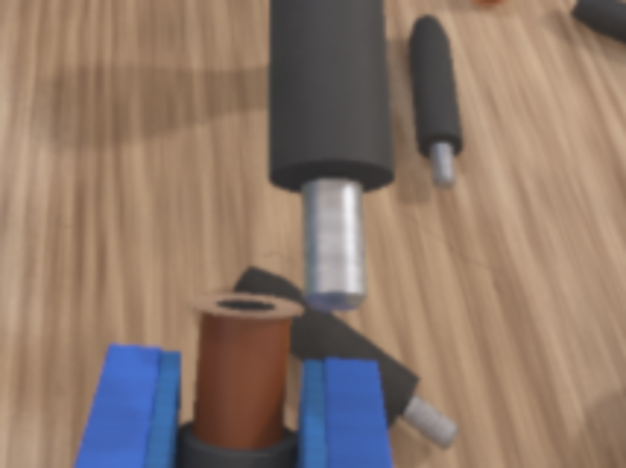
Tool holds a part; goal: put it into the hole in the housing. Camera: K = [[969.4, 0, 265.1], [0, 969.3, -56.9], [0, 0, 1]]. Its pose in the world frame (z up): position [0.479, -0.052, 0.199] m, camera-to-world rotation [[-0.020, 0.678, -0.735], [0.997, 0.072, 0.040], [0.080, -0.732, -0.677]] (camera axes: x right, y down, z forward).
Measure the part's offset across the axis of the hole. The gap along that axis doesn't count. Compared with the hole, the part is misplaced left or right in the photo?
Right

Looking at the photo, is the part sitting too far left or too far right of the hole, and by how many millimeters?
Too far right, 8 mm

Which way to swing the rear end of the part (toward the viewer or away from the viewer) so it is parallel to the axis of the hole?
toward

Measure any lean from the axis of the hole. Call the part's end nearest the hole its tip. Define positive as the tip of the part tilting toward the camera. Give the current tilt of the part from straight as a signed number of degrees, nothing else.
20

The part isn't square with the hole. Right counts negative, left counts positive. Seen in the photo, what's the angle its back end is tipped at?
4°

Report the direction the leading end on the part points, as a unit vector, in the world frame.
[0.95, 0.04, -0.30]

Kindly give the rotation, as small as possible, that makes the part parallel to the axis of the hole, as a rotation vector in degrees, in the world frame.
[-1, 20, -2]

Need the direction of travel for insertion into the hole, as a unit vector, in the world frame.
[0.79, 0.00, -0.61]

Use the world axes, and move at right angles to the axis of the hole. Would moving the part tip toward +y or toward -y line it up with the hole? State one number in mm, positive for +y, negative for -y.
-7

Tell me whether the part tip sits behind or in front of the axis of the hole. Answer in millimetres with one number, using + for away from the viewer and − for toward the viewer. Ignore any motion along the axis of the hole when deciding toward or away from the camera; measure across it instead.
-16
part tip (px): x=335, y=307
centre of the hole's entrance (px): x=246, y=305
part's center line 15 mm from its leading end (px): x=330, y=136
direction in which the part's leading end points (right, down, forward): [0.00, 0.87, -0.50]
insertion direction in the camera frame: [-0.06, 0.98, -0.17]
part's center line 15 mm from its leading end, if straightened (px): x=344, y=127
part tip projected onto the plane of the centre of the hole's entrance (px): x=333, y=349
